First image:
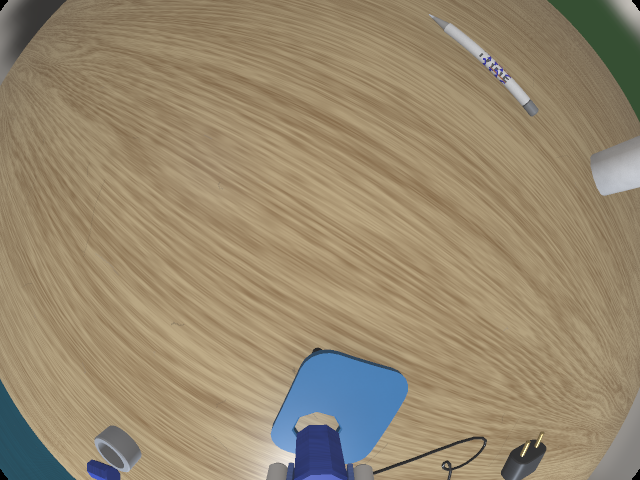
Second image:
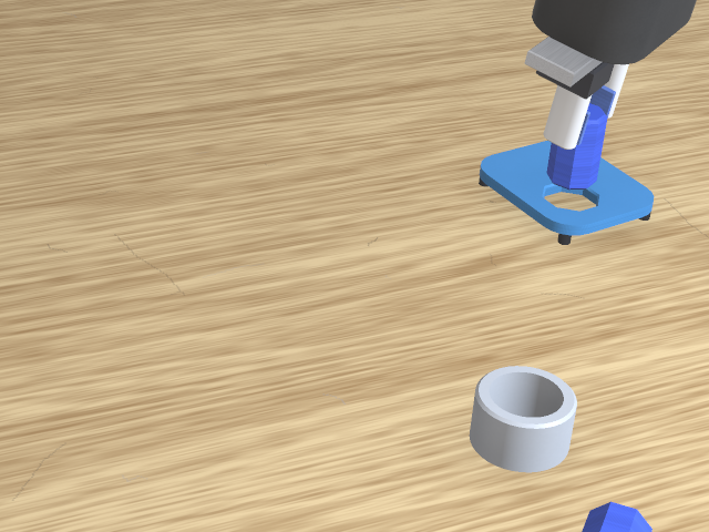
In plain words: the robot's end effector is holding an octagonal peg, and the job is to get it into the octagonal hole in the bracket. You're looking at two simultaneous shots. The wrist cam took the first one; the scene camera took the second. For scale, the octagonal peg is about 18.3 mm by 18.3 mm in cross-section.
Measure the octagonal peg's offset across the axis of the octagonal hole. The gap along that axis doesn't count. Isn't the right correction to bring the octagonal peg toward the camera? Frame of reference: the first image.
No
